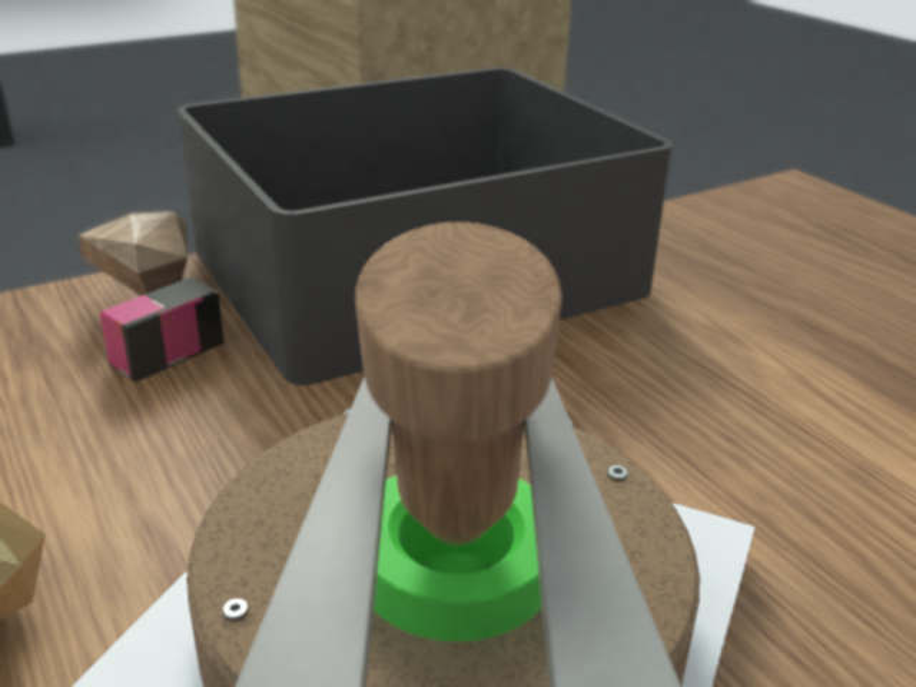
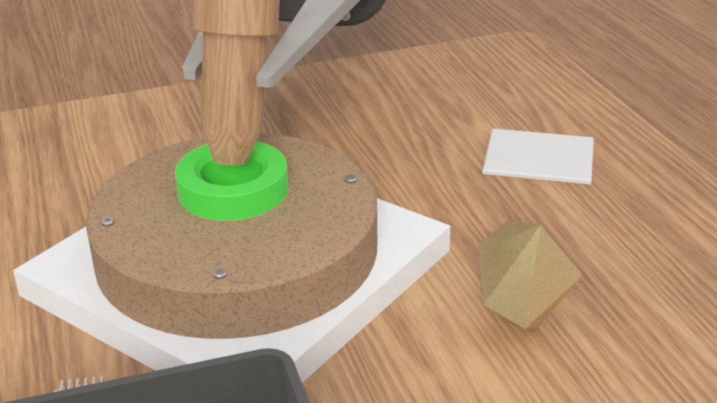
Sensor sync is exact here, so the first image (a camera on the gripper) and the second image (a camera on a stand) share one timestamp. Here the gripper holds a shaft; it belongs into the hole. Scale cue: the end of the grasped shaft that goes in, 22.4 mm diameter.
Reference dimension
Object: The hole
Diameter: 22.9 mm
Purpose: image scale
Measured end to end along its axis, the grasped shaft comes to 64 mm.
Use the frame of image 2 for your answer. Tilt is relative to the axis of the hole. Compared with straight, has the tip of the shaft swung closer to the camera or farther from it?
closer
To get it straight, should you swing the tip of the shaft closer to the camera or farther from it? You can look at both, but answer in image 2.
farther
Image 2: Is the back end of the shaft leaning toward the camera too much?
No
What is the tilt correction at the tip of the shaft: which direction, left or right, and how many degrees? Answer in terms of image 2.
Right, 8°
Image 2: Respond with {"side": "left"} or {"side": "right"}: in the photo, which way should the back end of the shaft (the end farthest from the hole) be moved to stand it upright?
{"side": "left"}
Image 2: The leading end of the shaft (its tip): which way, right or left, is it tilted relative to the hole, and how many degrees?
Left, 8°
